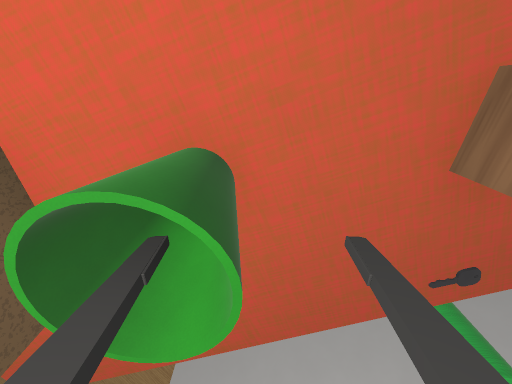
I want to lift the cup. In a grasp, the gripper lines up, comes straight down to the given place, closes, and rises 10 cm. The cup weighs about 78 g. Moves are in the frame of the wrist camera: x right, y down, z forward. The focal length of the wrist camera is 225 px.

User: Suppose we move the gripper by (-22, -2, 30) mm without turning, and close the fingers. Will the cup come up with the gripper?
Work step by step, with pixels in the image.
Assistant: Open fingertips: (149, 224) and (282, 225)
Their height above the table: 61 mm
Way in: clear.
The fingers overlap it by 45 mm from their tips.
Width at the pads: 3 mm
Once gripped, the pads press on it head-on.
Weight: about 78 g
Center of mass: (177, 216), 37 mm horizontally from the middle of where it's gripped
The pads can hold that.
Answer: Yes

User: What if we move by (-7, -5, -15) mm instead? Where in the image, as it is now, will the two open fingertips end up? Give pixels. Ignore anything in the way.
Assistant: (131, 235) and (340, 235)

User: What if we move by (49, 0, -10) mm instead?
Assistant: (295, 245) and (494, 246)
